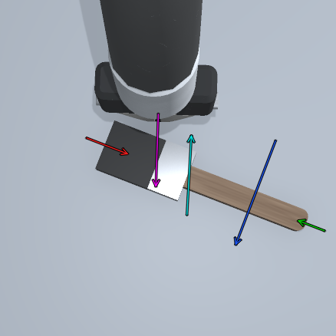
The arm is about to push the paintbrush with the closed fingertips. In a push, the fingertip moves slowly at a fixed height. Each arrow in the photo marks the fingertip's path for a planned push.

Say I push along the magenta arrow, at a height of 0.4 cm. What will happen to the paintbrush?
It slides, and turns counterclockwise by about 25° (seen from above).
